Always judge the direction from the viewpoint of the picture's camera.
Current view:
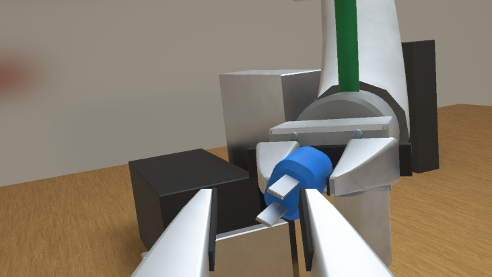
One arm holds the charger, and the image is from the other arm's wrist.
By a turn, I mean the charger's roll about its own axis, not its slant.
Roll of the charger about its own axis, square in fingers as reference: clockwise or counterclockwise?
clockwise

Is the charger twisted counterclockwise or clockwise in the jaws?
clockwise
